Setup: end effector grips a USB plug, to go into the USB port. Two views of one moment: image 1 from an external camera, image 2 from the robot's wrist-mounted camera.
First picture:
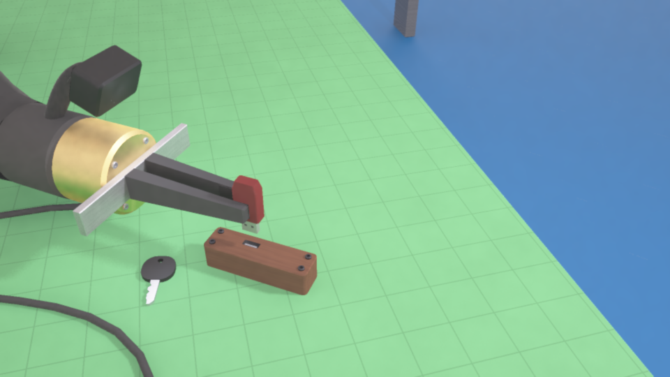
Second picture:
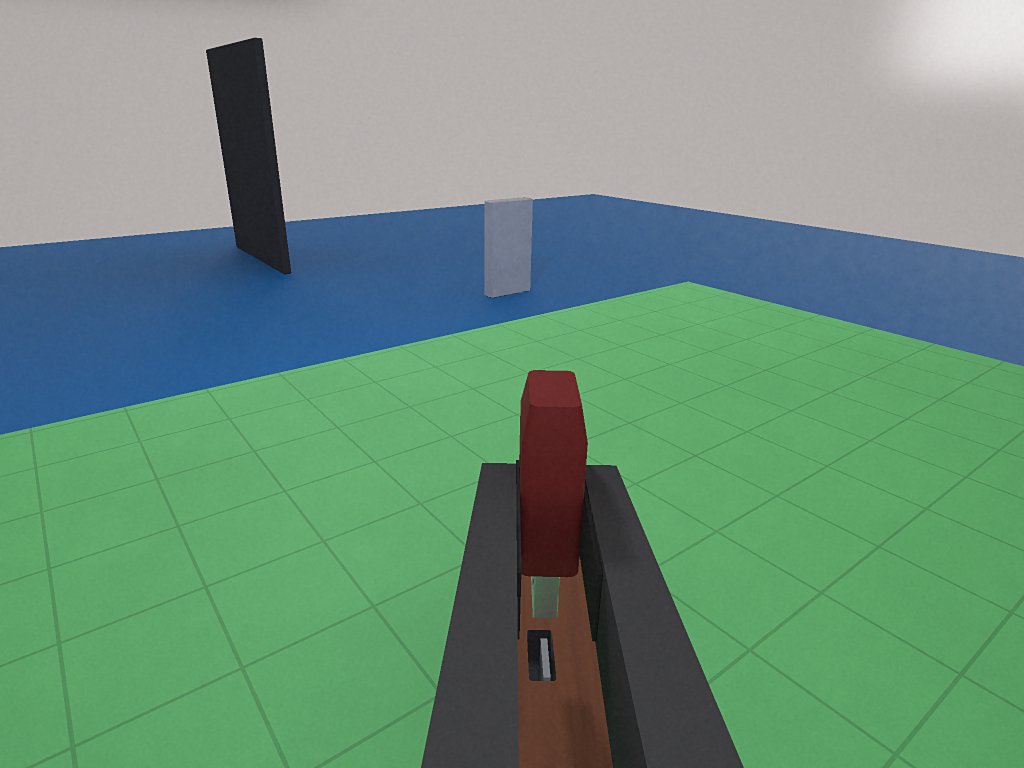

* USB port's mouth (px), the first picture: [251, 244]
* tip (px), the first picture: [251, 230]
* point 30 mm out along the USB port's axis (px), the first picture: [248, 211]
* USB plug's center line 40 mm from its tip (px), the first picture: [246, 184]
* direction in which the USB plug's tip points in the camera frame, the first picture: [-0.02, 0.80, 0.61]
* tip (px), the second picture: [543, 595]
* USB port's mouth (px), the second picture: [540, 654]
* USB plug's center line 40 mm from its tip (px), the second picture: [552, 405]
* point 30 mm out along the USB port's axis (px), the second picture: [547, 528]
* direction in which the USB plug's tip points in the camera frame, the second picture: [-0.01, 0.92, 0.40]
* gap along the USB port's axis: 14 mm
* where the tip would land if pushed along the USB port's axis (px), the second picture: [540, 650]
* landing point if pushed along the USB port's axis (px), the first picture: [252, 244]

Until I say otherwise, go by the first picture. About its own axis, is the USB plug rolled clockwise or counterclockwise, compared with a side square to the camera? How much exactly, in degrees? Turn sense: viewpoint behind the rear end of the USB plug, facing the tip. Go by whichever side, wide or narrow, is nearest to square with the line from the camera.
clockwise, 33°

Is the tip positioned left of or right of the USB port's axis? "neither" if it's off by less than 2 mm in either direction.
neither

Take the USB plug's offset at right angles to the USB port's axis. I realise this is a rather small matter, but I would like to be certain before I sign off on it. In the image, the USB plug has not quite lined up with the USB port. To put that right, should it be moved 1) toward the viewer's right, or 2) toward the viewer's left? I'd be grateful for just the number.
2
